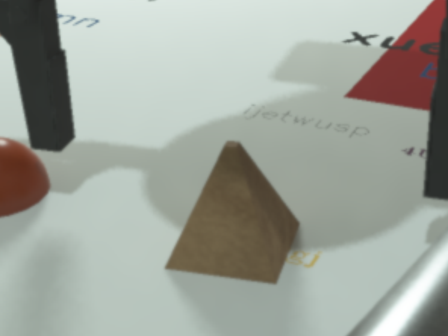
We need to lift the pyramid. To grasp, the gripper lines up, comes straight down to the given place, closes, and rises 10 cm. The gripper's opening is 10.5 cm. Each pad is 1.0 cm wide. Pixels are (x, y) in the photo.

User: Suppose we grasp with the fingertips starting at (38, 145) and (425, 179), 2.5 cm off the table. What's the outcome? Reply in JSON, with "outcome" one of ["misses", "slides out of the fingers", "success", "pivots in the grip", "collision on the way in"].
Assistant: {"outcome": "success"}
